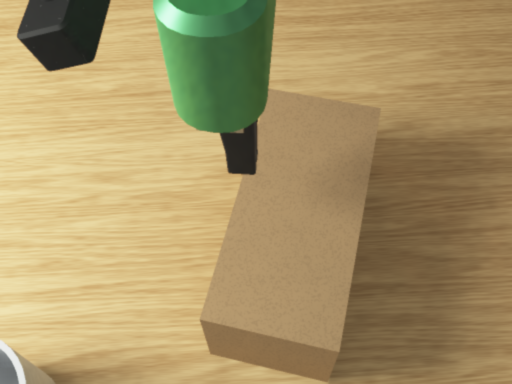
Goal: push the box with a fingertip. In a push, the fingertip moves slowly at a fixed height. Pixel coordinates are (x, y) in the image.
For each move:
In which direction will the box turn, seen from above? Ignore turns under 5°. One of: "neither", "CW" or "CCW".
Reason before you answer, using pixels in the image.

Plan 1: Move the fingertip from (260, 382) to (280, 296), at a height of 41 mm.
Center of mass: (297, 229)
The line of the push goes through the center of mass.
That leaves almost no lever to turn it.
Answer: neither
